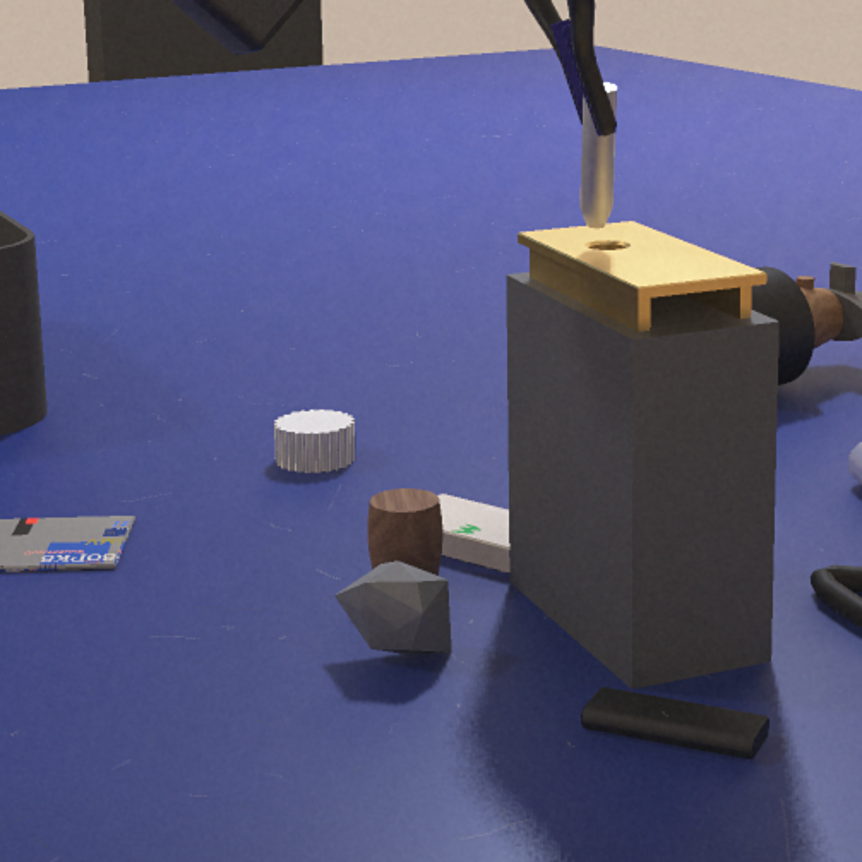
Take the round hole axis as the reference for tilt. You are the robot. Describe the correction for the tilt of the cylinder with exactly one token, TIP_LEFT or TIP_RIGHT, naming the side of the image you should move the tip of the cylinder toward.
TIP_RIGHT
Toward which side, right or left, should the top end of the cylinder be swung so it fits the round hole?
left
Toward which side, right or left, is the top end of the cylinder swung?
right
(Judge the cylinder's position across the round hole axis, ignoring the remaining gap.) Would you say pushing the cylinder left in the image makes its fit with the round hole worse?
Yes
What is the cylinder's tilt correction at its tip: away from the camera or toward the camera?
The tip needs 8° toward the camera.
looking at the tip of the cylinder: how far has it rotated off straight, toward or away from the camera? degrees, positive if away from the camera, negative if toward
+8°
